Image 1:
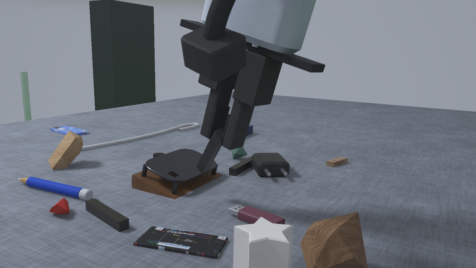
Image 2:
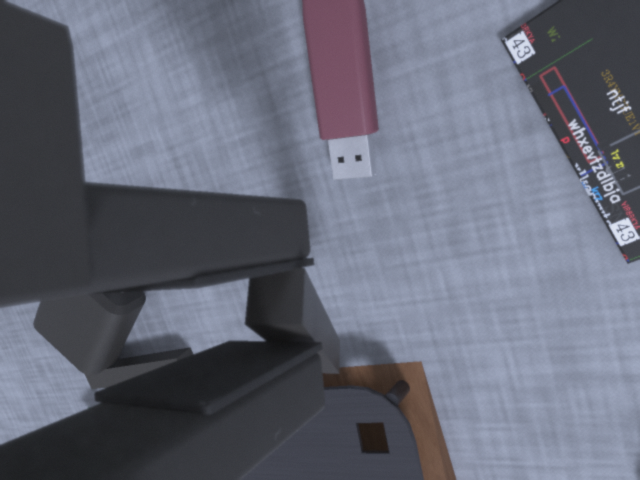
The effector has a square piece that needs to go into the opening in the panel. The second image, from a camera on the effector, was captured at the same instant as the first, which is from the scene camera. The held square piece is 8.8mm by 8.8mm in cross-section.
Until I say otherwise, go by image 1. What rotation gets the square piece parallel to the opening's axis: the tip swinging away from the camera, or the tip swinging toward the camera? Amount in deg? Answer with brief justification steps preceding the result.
If it were straight, the square piece would be seen about 65° from end-on
It's seen about 35° from end-on
Its rear end leans 65 - 35 = 30° toward the camera, so its tip points away from the camera
=> Toward, 30 deg
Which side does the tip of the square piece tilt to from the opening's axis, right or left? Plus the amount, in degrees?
Left, 7 deg
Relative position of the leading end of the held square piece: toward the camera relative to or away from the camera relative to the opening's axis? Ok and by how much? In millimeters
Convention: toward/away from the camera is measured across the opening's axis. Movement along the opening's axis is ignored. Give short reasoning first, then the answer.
Image 1: tip at [202, 168], opening at [173, 173]
Image 2: tip at [323, 356], opening at [372, 438]
Let g be the gap along the axis, d the offset away from image 1's camera, and s the offset to the right in image 1
s ≈ 26.3 mm
In image 1 it looks 10.8 mm out along the axis: 0.89 g + 0.46 d - 0.02 s = 10.8
In image 2 it looks -6.7 mm out along the axis: 0.54 g + 0.83 d - 0.16 s = -6.7
Solving: g = 21.5 mm, d = -17.0 mm
=> Toward, 17.0 mm
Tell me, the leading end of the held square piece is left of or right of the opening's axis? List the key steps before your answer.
Tip at [202, 168], opening at [173, 173]
Gap along the axis ≈ 21.2 mm
Pushed straight in, it lands at [197, 187]
Its miss has a component of 26.5 px right
Scale that way ≈ 1.0 px/mm
Offset = 26.5 / 1.0 = 26.5 mm
=> Right
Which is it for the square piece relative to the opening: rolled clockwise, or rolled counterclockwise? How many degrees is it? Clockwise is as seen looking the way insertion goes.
Clockwise, 6 deg
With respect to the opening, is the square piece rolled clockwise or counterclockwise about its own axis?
Clockwise
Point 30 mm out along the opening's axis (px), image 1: [179, 147]
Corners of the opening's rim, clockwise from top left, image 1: [167, 173], [173, 170], [180, 174], [174, 177]
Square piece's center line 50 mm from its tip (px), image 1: [217, 138]
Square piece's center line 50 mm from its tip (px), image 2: [286, 310]
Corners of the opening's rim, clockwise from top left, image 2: [355, 423], [383, 422], [389, 453], [361, 452]
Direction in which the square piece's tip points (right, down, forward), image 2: [0.13, 0.40, 0.91]
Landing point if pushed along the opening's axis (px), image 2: [353, 337]
